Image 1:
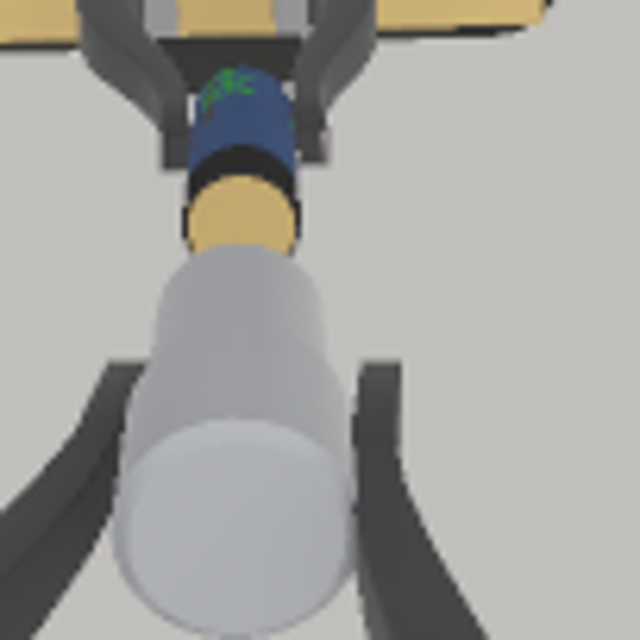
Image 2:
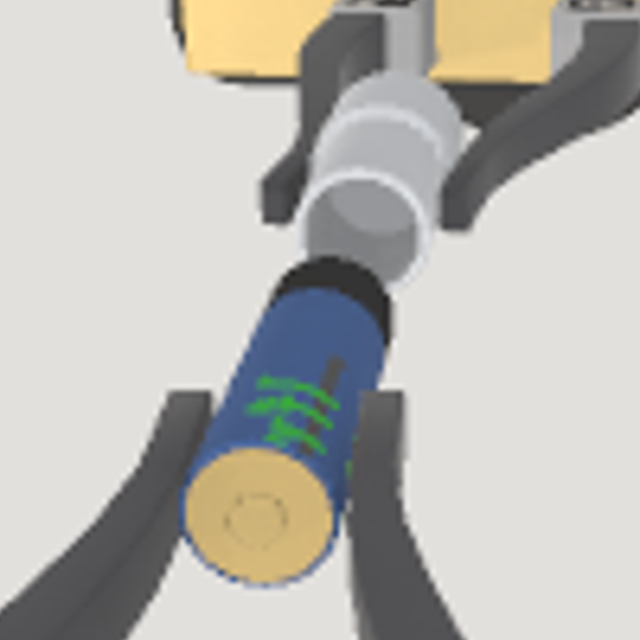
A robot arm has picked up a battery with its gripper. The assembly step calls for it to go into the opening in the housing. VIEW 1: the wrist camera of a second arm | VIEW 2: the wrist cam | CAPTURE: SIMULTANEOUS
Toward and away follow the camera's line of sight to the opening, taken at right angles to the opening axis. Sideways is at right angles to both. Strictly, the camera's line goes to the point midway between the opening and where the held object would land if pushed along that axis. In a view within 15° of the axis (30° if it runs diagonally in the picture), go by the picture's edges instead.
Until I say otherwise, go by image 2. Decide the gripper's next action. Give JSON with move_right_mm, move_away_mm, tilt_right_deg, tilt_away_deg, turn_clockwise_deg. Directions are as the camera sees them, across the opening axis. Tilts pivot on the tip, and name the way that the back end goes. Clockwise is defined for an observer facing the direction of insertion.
{"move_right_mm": 0.1, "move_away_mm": 0.1, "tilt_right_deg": 0, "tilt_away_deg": 0, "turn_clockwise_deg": 0}
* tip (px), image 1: (241, 227)
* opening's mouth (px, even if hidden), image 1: (240, 320)
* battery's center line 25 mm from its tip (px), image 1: (242, 165)
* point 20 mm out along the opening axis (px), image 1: (241, 255)
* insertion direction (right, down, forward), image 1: [0.12, 0.38, -0.92]
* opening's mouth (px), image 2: (361, 235)
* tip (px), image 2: (331, 315)
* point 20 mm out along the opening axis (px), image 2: (342, 288)
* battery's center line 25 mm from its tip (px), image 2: (299, 403)
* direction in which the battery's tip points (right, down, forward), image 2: [0.05, -0.36, 0.93]
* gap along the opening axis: 2.9 cm
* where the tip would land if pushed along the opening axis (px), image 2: (361, 234)
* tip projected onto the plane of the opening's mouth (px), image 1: (240, 318)
